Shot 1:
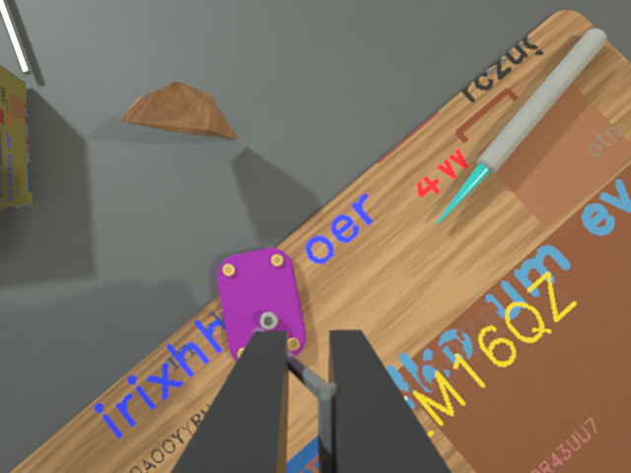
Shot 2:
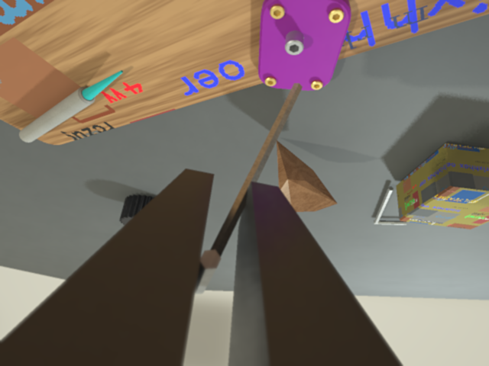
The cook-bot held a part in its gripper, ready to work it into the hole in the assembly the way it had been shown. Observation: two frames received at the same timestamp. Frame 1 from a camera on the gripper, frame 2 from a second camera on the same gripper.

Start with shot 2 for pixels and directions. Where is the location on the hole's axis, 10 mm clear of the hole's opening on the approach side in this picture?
(293, 69)
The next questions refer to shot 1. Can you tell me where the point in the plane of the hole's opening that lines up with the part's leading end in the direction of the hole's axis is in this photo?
(264, 326)
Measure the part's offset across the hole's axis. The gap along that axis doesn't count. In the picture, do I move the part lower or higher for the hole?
Move it higher in the picture.
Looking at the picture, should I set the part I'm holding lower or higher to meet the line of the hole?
higher
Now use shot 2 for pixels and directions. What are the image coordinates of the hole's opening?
(294, 48)
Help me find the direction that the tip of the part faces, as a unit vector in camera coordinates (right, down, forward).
[0.39, -0.78, 0.48]
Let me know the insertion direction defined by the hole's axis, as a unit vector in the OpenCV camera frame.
[0.10, -0.90, 0.42]
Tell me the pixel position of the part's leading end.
(297, 86)
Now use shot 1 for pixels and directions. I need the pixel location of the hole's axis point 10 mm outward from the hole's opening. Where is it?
(265, 323)
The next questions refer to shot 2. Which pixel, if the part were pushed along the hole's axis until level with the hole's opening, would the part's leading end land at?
(299, 45)
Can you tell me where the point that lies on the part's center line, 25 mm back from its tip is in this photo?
(270, 141)
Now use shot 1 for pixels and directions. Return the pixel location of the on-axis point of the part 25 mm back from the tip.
(273, 346)
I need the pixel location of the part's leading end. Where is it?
(257, 332)
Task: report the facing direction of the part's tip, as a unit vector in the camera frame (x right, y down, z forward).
[-0.30, 0.05, 0.95]
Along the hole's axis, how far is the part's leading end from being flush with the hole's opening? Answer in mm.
18.6 mm
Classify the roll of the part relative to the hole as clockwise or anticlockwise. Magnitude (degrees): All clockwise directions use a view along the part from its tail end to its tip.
clockwise, 11°
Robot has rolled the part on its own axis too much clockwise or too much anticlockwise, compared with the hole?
clockwise
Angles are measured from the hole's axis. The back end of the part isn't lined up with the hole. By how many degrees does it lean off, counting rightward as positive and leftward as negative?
+18°
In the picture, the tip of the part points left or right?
left
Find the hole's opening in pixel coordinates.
(268, 321)
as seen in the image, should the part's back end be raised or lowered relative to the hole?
it should be raised.
